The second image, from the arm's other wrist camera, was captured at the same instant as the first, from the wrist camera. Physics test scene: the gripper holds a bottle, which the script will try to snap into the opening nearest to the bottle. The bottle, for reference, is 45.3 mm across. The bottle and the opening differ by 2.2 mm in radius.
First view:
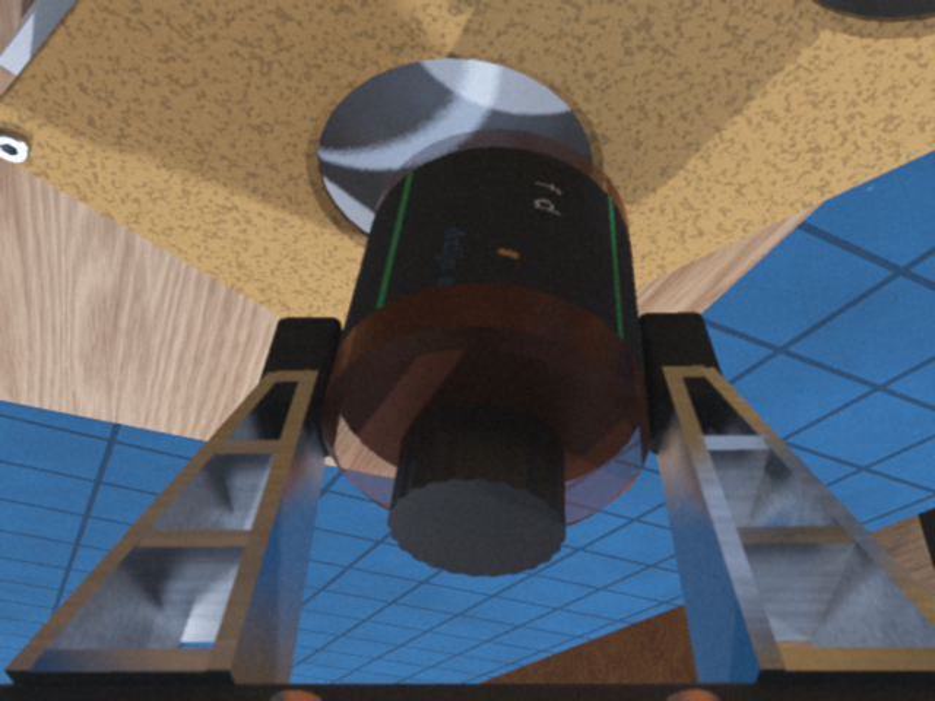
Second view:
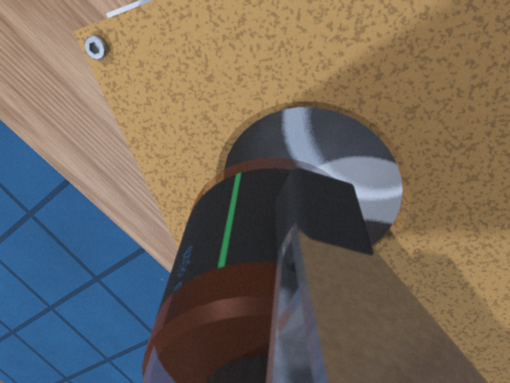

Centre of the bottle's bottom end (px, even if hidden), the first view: (500, 236)
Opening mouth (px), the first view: (454, 180)
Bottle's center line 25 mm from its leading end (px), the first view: (492, 332)
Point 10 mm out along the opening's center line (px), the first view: (452, 221)
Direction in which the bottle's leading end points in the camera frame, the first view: [0.08, -0.71, 0.70]
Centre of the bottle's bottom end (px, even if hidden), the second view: (274, 228)
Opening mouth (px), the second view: (307, 195)
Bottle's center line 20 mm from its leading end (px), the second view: (271, 280)
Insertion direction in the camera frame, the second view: [0.25, -0.49, 0.83]
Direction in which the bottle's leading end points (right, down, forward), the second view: [0.06, -0.53, 0.85]
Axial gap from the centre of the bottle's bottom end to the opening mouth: 9.2 mm
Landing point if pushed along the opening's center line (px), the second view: (280, 210)
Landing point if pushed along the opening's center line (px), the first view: (501, 199)
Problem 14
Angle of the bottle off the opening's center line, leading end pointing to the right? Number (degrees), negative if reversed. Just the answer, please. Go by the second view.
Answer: -11
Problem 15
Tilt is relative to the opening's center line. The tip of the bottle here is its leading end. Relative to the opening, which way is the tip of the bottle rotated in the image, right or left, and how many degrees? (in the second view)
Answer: Left, 11 degrees
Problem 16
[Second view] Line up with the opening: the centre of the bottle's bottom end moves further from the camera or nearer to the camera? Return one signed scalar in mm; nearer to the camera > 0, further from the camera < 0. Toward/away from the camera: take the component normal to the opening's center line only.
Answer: 7.7
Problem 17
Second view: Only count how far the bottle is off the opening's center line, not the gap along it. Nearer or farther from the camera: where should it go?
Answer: nearer
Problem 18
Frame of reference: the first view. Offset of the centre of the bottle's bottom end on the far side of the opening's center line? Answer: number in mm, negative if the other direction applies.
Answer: 4.3
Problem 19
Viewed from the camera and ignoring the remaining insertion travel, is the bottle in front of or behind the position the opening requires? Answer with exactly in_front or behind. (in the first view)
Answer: behind
